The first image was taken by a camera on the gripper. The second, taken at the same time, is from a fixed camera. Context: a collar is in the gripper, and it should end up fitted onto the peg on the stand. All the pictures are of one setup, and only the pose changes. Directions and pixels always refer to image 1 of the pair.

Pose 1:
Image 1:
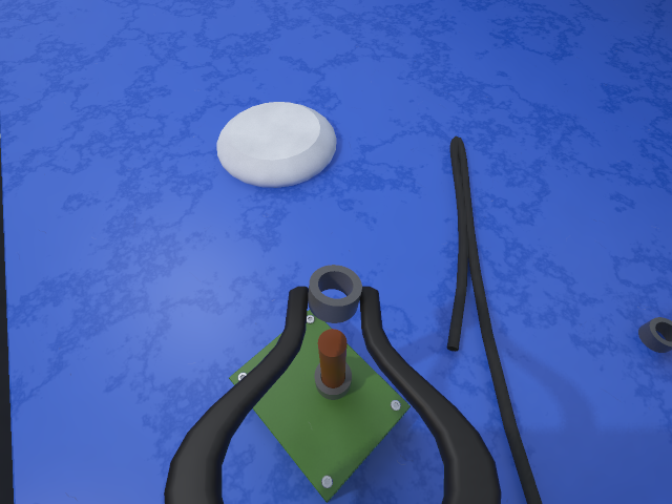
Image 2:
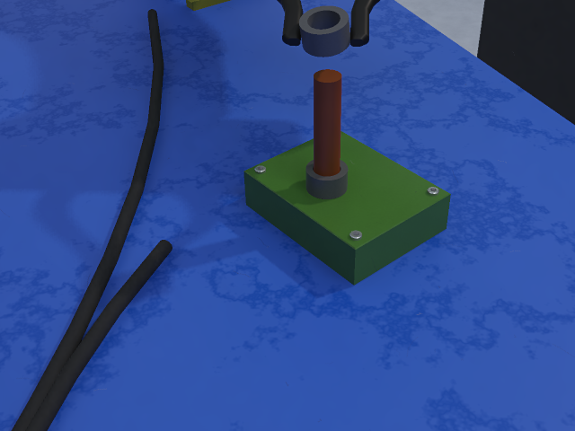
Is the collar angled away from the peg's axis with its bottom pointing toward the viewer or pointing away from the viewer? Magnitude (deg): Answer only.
toward, 10°
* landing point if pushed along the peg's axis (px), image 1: (333, 322)

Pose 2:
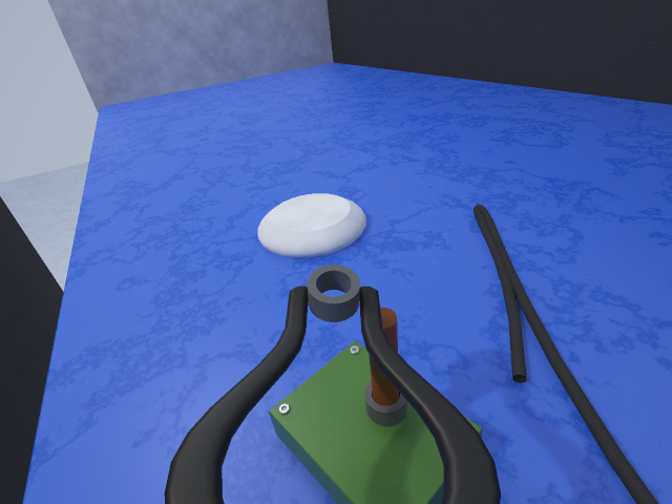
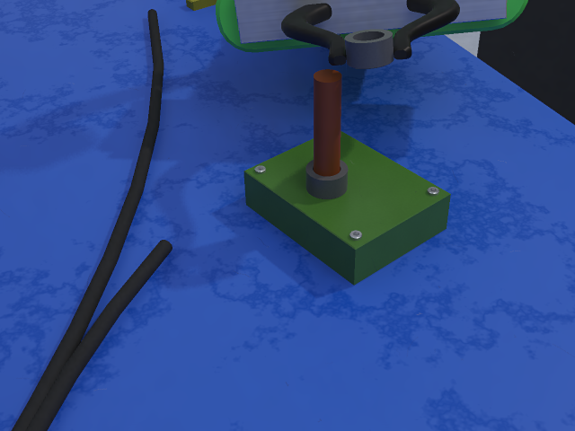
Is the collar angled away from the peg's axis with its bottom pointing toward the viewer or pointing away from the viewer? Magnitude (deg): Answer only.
away, 9°
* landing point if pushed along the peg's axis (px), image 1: (336, 317)

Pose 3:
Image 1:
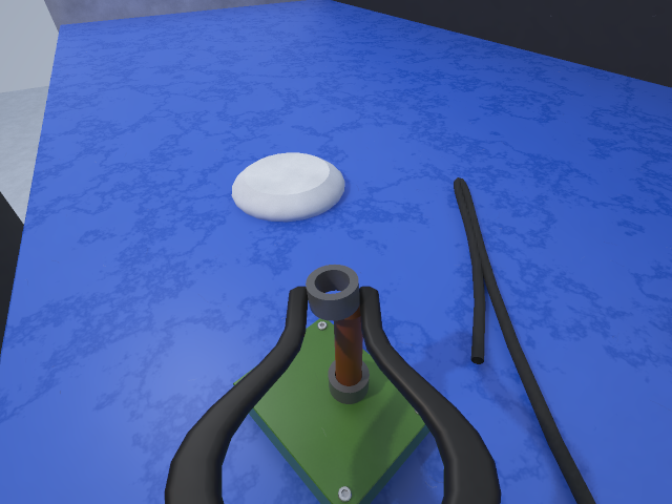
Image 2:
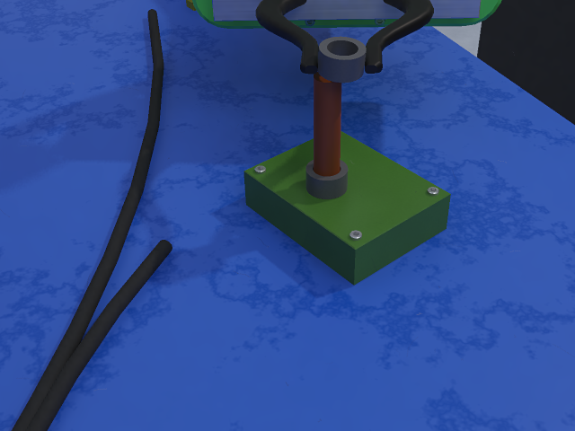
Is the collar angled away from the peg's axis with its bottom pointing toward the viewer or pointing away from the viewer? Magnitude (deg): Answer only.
toward, 3°
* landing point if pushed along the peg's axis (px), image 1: (334, 306)

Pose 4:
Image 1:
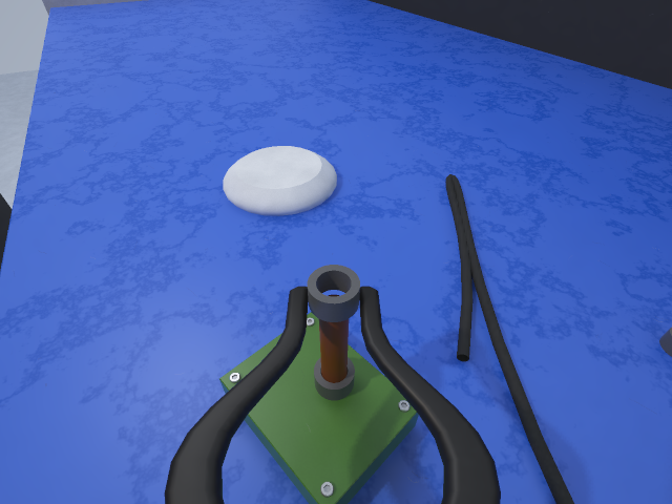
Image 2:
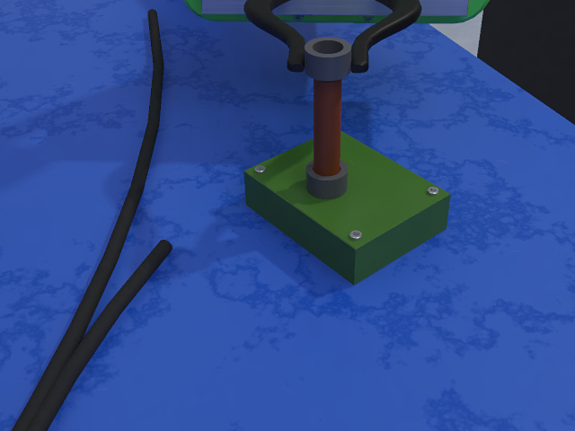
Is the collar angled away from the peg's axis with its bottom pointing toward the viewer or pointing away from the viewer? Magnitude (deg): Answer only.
0°
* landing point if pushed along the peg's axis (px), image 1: (333, 306)
